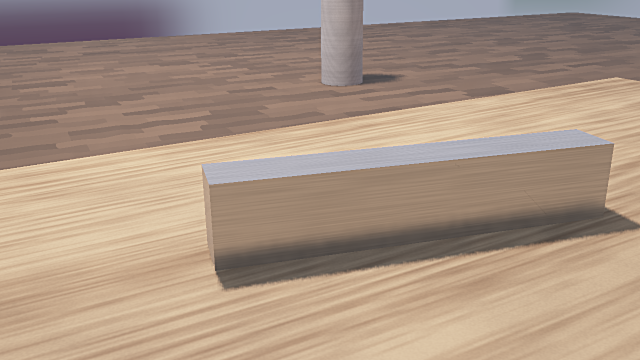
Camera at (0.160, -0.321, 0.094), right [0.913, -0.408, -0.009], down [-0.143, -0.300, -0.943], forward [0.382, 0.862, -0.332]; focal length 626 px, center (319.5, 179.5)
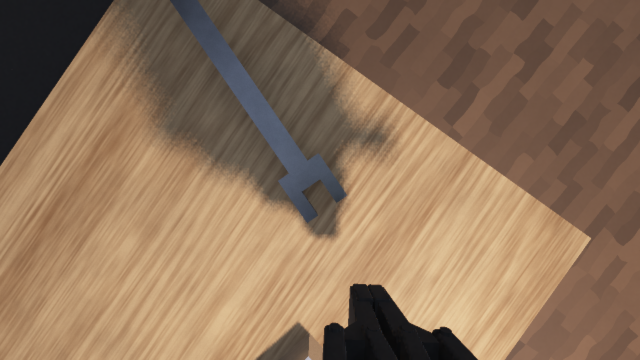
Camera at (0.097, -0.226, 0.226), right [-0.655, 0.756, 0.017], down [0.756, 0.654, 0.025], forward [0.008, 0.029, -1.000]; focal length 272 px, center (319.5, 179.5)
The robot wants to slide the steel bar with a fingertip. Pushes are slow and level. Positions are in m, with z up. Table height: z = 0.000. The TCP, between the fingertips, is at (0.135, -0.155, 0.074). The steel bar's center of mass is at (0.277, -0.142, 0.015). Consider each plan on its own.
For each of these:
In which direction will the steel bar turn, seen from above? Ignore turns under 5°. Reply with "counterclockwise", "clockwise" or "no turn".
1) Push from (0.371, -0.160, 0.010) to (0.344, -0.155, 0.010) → no turn
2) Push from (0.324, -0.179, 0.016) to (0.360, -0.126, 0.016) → counterclockwise
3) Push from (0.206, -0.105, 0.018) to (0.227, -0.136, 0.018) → counterclockwise
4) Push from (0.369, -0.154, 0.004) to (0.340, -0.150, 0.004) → no turn
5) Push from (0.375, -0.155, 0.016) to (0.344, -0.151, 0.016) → no turn
